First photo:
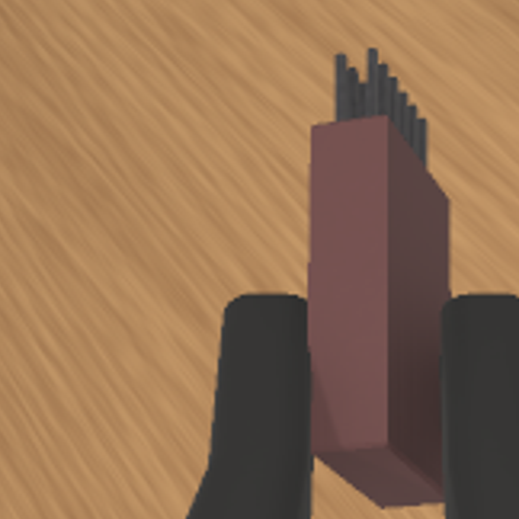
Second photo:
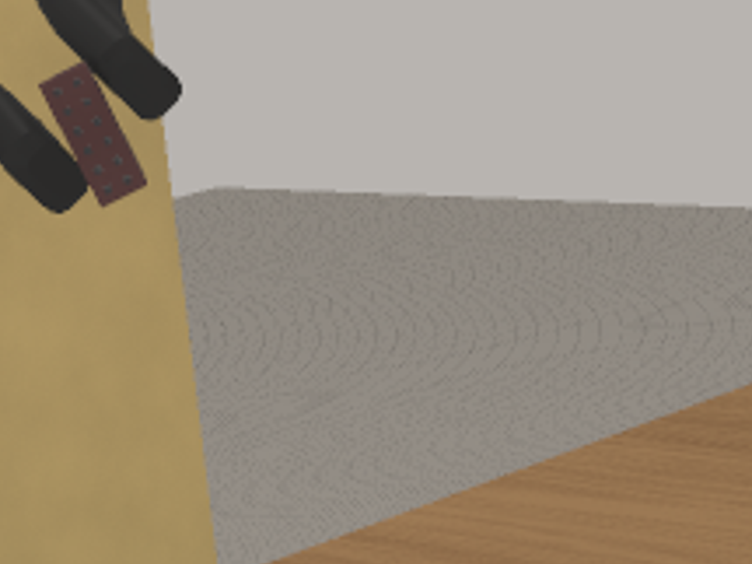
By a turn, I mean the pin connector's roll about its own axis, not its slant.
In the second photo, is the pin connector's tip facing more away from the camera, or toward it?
Toward
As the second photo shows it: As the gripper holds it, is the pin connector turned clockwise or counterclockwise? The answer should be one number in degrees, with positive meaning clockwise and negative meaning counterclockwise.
+18
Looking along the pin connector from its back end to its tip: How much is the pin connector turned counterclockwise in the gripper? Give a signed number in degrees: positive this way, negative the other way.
+18
